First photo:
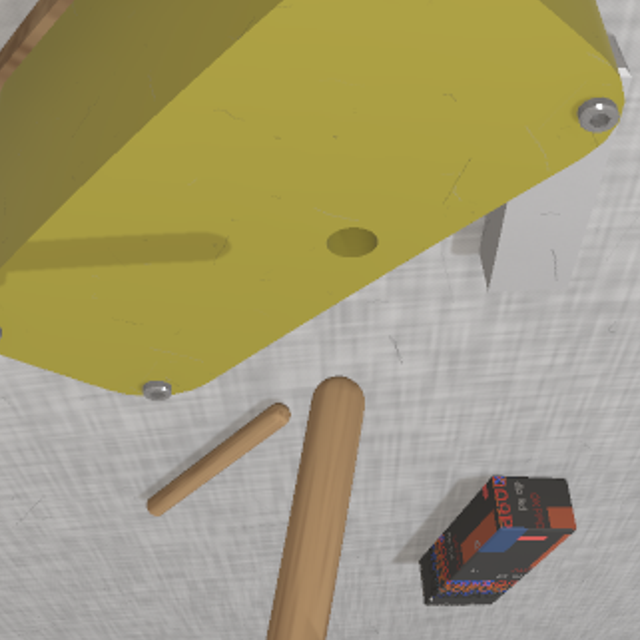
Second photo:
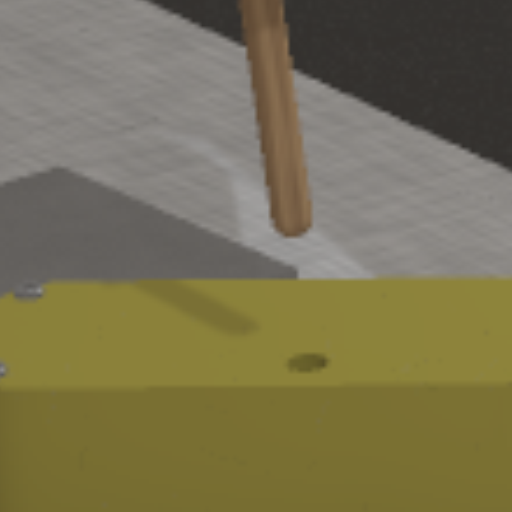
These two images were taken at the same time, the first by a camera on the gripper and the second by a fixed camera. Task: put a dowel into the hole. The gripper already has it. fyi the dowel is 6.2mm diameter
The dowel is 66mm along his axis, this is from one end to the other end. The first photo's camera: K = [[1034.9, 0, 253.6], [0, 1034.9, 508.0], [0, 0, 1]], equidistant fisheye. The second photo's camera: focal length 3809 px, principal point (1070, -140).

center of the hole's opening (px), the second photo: (307, 362)
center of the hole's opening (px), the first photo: (352, 242)
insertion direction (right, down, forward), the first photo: [-0.01, -0.93, 0.36]
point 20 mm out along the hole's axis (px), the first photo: (362, 381)
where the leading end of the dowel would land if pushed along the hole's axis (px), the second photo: (300, 357)
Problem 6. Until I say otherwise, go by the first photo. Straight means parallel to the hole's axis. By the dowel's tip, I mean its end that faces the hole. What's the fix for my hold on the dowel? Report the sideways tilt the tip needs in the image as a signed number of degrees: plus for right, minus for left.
-11°
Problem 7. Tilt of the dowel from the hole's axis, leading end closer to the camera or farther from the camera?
farther
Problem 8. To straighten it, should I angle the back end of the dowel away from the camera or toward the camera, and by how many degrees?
Away from the camera, 2 degrees
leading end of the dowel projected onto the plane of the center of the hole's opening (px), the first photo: (333, 241)
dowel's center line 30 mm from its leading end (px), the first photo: (298, 626)
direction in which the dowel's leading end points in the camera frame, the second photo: [0.11, 0.98, 0.14]
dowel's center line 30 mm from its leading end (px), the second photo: (266, 44)
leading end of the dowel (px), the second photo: (295, 237)
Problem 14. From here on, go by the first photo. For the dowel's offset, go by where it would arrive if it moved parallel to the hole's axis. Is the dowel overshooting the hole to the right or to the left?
left
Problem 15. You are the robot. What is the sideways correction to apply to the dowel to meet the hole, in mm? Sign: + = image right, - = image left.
+2.3 mm
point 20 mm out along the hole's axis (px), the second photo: (302, 241)
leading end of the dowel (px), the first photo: (342, 380)
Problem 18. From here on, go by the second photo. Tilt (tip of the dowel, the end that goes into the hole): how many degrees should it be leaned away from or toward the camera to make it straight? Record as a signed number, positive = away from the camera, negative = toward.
10°
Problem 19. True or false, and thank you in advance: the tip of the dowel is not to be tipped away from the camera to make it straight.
False
